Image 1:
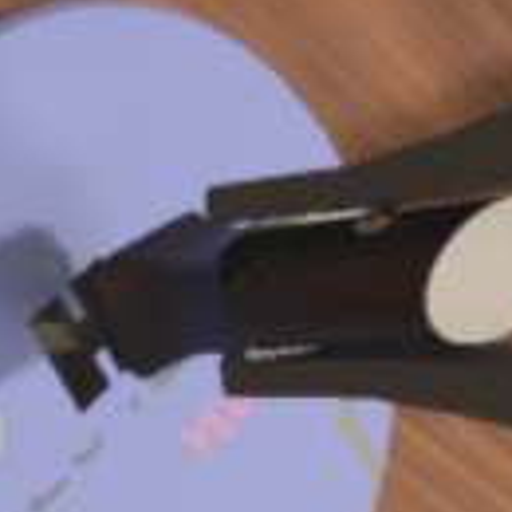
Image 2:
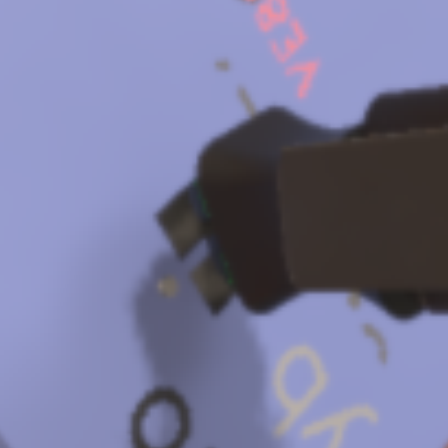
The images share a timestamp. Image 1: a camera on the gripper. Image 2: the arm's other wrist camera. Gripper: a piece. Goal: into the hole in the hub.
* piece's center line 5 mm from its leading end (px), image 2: (267, 210)
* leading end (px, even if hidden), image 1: (134, 296)

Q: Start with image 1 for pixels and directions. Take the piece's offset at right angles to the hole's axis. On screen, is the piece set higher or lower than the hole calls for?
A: higher

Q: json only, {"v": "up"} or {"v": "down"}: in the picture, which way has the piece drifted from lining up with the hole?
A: {"v": "up"}
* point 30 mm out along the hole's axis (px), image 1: (308, 331)
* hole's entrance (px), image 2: (222, 229)
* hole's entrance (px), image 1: (90, 335)
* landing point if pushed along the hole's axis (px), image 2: (191, 214)
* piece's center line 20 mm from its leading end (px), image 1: (278, 285)

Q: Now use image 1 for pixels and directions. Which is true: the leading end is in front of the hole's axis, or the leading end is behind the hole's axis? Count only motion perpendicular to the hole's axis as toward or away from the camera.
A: behind

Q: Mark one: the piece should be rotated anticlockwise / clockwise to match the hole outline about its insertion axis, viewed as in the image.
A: anticlockwise

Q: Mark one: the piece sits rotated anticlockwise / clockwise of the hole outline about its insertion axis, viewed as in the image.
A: clockwise

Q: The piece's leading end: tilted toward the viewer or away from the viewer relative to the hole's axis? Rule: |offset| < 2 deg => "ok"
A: ok

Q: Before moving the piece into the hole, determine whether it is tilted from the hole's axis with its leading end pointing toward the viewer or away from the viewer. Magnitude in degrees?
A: 1 deg away
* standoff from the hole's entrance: 5.4 mm

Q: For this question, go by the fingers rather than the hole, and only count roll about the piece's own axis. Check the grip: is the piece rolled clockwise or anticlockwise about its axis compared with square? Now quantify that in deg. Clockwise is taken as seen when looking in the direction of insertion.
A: 19 deg anticlockwise
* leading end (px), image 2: (229, 211)
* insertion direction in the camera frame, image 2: [-0.51, 0.00, 0.86]
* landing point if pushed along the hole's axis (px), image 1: (100, 298)
